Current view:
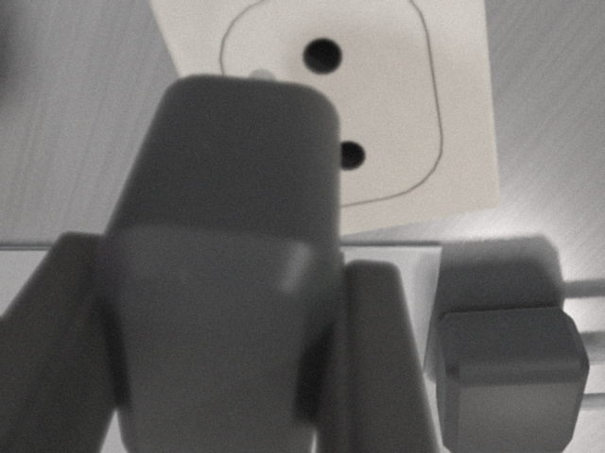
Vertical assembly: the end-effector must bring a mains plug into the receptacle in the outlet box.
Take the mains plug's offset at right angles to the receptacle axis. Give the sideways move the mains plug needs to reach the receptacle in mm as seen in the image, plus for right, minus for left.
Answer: +11.9 mm

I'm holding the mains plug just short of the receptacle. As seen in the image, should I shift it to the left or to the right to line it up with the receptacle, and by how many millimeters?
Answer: To the right, 11.9 mm

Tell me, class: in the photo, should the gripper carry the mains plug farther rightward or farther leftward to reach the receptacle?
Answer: It should carry it farther rightward.

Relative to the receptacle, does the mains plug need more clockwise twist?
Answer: No.

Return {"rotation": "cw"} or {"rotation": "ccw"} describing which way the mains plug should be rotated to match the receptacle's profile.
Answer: {"rotation": "ccw"}

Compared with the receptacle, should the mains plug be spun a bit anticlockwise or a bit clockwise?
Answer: anticlockwise
